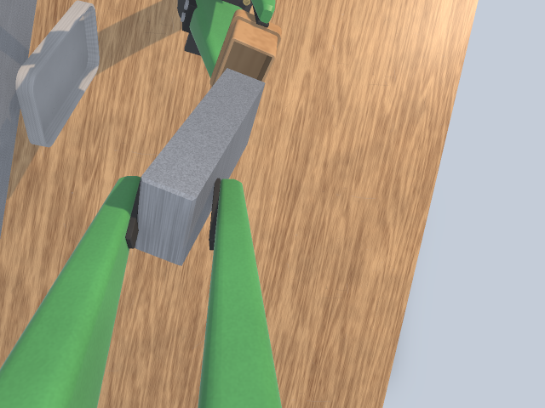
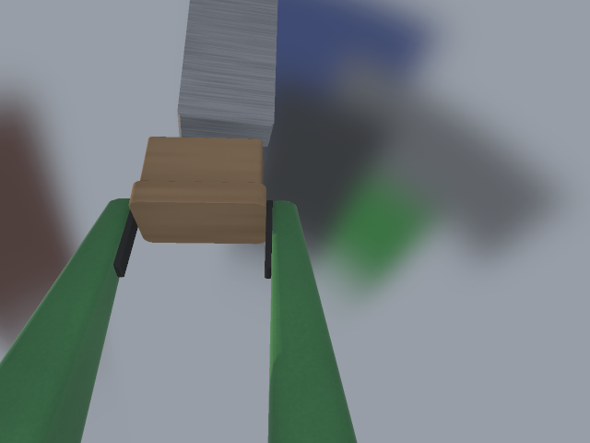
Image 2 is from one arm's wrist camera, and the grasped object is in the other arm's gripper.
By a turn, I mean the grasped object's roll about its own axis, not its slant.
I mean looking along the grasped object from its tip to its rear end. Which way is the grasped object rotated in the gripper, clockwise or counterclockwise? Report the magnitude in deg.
counterclockwise, 13 degrees

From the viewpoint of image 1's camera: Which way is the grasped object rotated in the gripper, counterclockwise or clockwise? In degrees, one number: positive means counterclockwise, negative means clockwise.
-13

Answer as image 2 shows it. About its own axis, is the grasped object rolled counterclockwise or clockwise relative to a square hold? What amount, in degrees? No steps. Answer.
counterclockwise, 13 degrees

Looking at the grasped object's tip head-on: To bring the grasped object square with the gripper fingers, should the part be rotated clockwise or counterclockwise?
clockwise
